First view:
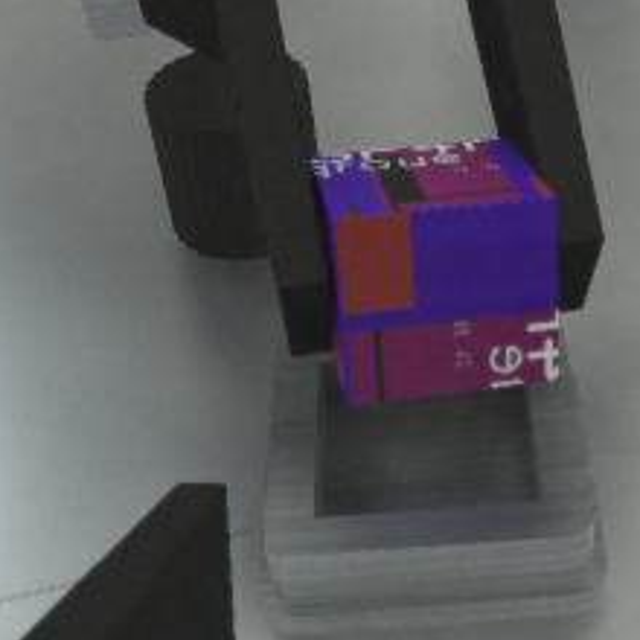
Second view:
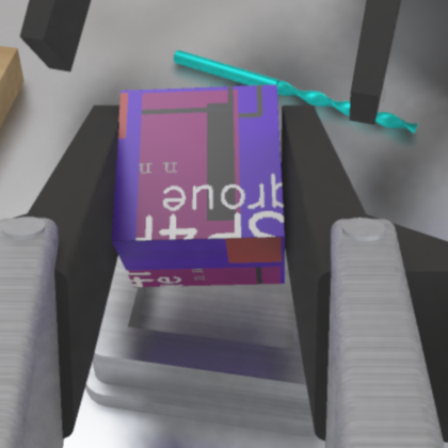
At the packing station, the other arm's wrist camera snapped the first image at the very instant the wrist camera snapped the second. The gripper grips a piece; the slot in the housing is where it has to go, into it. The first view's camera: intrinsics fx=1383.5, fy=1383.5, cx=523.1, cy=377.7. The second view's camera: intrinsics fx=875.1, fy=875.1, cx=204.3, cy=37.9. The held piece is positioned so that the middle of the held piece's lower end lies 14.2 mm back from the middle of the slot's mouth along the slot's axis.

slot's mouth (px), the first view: (425, 427)
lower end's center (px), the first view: (436, 350)
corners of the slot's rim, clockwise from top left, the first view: (318, 361), (523, 347), (543, 500), (313, 517)
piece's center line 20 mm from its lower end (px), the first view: (427, 195)
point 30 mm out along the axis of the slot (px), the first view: (409, 247)
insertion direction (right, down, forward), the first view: [0.01, 0.72, 0.69]
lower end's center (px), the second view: (208, 213)
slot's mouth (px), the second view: (221, 269)
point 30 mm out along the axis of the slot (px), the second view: (220, 156)
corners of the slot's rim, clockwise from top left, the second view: (160, 200), (304, 217), (292, 349), (127, 326)
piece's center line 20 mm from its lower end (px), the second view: (199, 165)
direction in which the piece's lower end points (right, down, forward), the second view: [0.08, 0.54, 0.84]
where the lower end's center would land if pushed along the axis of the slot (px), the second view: (209, 263)
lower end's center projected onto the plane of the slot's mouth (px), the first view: (442, 430)
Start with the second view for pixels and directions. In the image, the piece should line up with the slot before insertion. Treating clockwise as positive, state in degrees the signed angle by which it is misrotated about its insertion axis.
-8°
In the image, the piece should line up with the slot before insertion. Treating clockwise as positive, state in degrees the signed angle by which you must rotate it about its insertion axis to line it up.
+8°
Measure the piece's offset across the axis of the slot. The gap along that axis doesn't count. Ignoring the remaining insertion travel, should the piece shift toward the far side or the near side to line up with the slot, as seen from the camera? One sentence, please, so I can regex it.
It should shift toward the near side.
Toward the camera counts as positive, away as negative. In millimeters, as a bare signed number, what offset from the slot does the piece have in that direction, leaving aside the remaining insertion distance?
-1
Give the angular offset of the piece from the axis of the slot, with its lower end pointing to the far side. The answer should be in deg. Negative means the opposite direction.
18
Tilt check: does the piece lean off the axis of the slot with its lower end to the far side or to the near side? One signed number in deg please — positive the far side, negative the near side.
18
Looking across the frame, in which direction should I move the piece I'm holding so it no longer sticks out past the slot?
To the right.
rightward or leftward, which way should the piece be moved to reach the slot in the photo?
rightward
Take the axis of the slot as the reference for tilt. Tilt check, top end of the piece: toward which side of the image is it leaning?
Left
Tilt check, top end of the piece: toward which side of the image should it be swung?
Right
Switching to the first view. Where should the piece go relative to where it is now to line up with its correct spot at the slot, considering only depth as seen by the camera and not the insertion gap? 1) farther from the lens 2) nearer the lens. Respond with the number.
1
